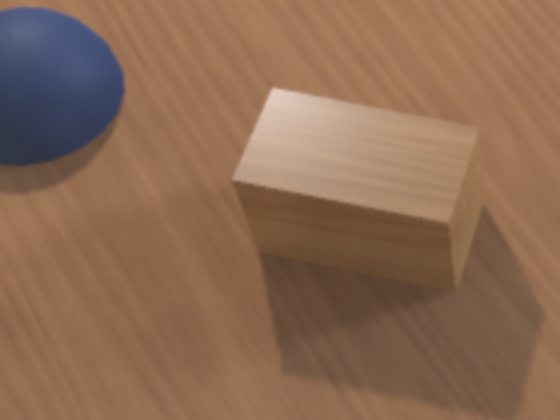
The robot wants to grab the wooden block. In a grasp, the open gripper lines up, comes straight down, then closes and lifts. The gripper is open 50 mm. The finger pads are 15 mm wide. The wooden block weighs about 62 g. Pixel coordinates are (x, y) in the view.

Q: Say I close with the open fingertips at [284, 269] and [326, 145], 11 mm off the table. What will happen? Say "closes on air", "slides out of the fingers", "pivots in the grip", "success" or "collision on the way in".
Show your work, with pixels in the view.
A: Way in: clear.
The fingers overlap it by 30 mm from their tips.
Width at the pads: 36 mm
Once gripped, the pads press on it head-on.
Weight: about 62 g
Center of mass: [365, 191], 21 mm horizontally from the middle of where it's gripped
The pads can hold that.
Answer: success
